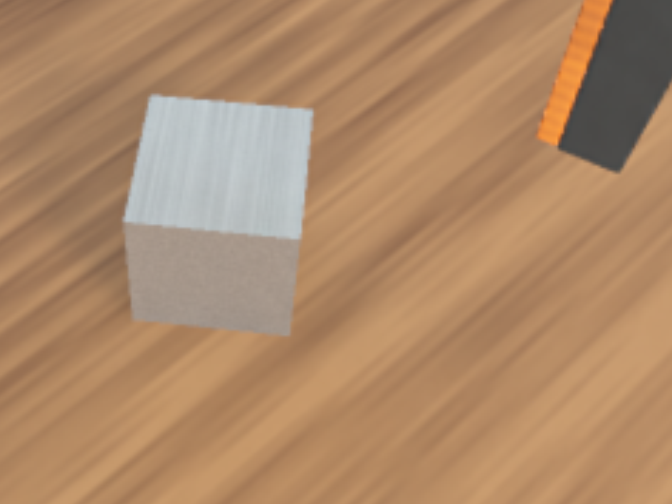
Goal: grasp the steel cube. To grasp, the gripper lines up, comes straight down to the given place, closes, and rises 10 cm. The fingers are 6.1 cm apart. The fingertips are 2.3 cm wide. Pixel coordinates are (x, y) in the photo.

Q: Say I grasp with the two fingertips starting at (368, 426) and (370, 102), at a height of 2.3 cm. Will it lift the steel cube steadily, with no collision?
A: No
